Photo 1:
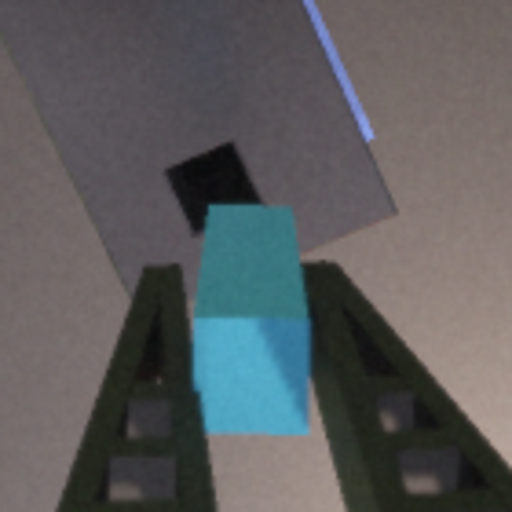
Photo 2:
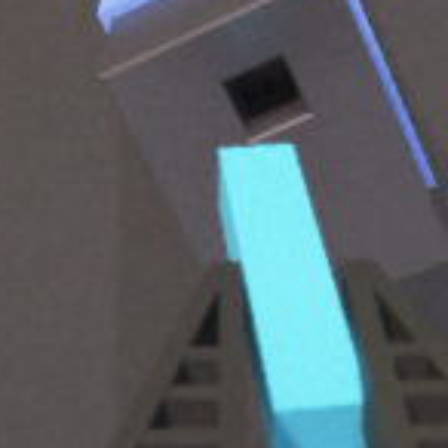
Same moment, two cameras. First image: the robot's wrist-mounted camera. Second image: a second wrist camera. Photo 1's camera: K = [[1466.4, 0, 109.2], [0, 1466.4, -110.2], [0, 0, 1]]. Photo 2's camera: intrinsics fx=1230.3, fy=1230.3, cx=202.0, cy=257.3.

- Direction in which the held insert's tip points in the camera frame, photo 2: [-0.11, -0.62, 0.78]
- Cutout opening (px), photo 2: (266, 99)
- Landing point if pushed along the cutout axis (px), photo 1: (233, 169)
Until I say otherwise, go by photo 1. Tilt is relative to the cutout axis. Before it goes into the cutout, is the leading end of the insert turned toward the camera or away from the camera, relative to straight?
away
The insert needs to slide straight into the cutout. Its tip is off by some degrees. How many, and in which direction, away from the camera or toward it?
13 degrees, away from the camera.
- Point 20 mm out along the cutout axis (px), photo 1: (225, 256)
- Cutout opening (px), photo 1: (212, 188)
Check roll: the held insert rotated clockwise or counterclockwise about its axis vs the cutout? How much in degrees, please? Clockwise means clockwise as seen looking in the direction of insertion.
Clockwise, 24°
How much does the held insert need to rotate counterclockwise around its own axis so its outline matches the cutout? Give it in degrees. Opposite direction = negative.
24
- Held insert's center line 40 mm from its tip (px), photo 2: (308, 392)
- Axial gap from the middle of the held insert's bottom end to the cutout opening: 23.1 mm
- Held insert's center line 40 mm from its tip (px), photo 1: (250, 351)
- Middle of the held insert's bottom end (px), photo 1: (250, 247)
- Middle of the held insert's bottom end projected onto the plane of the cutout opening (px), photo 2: (248, 116)
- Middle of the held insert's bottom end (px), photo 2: (255, 176)
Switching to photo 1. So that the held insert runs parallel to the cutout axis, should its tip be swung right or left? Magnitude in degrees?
Left, 3°
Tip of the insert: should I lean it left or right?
Left.
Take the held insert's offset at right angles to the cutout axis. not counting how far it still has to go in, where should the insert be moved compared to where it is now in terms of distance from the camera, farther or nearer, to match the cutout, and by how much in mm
farther, 2.0 mm
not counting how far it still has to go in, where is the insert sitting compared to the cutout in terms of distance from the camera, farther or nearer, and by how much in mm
nearer, 2.0 mm
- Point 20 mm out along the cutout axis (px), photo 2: (274, 149)
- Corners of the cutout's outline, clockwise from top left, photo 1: (163, 171), (232, 141), (262, 205), (194, 234)
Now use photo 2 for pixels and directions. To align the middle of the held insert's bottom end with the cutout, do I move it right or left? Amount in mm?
Right, 2.9 mm
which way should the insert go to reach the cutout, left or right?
right
